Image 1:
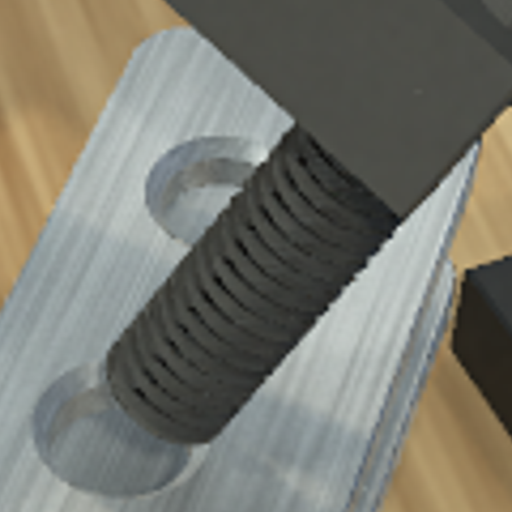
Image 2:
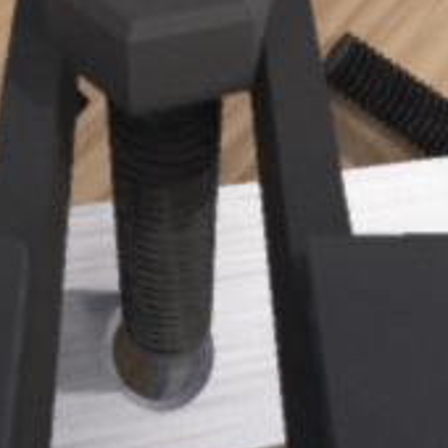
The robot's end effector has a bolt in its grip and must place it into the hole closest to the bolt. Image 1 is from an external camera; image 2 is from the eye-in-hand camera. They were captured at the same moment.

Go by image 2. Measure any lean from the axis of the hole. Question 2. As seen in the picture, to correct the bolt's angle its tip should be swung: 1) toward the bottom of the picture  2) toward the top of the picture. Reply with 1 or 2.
2

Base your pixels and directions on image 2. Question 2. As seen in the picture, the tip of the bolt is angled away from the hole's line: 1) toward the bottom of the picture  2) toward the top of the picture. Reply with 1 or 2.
1

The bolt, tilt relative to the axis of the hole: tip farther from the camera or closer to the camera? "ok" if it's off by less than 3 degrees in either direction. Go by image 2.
Farther

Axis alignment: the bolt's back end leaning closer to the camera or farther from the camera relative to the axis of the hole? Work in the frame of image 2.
Closer
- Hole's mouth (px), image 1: (122, 427)
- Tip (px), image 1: (163, 392)
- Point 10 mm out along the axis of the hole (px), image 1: (127, 370)
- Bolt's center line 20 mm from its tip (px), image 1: (258, 279)
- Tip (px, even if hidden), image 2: (166, 317)
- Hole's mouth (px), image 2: (160, 348)
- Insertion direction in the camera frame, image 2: [-0.30, 0.44, 0.84]
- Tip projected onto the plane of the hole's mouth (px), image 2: (153, 323)
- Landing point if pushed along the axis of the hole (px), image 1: (159, 436)
